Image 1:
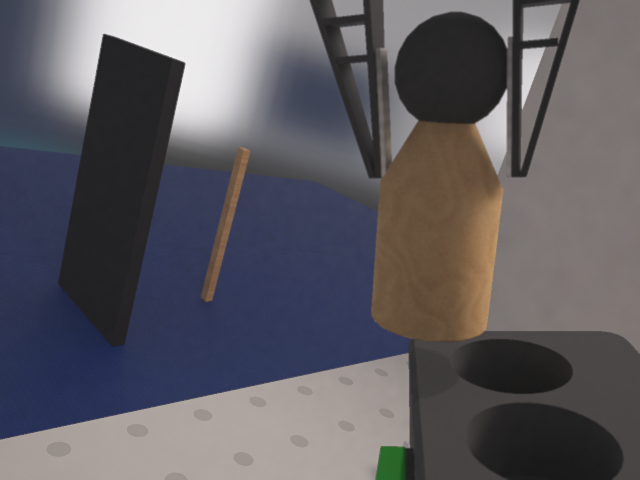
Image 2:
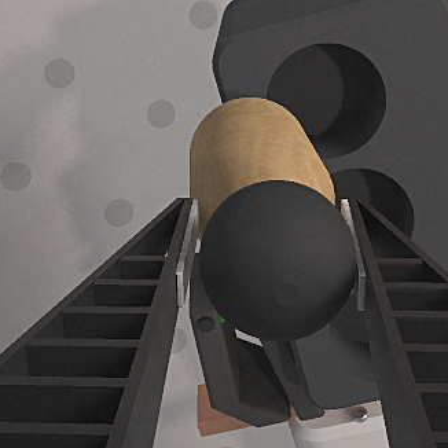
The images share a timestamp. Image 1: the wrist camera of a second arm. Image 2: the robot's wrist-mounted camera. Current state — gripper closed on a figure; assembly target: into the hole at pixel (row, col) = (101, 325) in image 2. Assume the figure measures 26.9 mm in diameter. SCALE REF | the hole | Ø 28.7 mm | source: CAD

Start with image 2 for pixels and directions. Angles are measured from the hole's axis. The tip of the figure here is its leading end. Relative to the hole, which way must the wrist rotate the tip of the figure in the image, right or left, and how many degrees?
Right, 5 degrees
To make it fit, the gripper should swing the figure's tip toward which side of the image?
Right
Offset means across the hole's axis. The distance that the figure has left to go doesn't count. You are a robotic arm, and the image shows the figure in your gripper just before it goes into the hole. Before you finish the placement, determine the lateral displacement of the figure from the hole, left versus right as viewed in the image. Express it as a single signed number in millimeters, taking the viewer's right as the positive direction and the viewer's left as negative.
-19.4 mm
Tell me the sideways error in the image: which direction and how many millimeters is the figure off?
Left, 19.4 mm
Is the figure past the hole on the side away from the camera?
Yes
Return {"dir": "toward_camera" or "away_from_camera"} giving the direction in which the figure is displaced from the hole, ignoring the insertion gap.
{"dir": "away_from_camera"}
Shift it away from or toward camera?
Toward
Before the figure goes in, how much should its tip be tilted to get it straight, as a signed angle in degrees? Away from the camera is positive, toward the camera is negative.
-2°
